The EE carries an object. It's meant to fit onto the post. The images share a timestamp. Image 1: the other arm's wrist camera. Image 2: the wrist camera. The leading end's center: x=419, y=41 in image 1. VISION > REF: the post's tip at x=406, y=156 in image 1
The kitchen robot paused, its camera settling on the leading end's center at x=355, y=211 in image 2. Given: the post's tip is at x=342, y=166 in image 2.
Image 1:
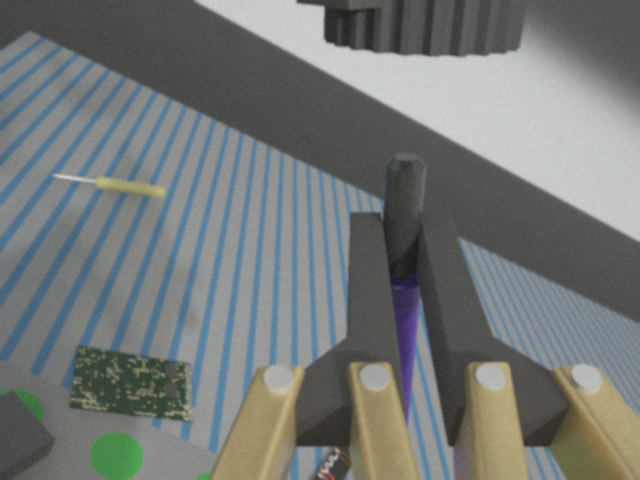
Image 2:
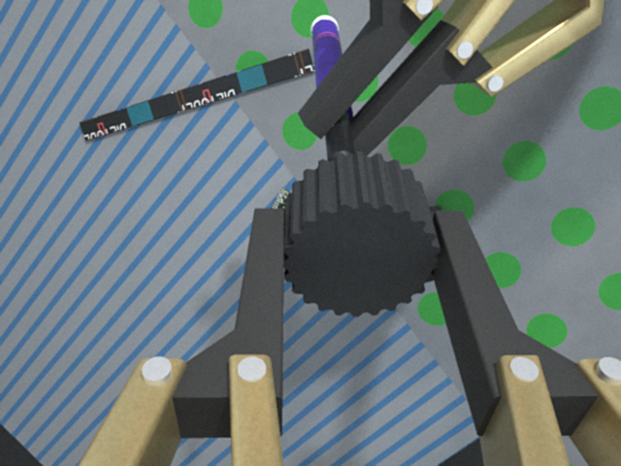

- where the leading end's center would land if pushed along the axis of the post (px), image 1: x=410, y=160
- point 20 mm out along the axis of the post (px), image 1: x=413, y=54
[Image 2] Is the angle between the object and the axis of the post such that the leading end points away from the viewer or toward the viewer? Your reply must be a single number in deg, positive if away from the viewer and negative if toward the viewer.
0
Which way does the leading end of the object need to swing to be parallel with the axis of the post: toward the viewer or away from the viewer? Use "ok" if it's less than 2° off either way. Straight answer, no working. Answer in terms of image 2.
ok
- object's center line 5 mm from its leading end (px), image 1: x=422, y=12
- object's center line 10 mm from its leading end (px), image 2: x=358, y=238
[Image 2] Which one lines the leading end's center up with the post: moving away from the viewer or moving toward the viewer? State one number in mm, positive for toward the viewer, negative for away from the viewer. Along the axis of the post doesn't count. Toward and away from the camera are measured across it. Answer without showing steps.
-1.9
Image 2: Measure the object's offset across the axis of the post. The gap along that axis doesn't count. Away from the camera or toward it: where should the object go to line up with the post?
Away from it
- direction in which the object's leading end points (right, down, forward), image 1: [-0.02, 0.89, 0.45]
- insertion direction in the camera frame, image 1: [0.00, 0.89, 0.46]
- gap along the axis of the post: 22.7 mm
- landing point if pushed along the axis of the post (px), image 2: x=347, y=160
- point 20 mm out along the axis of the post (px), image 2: x=348, y=211
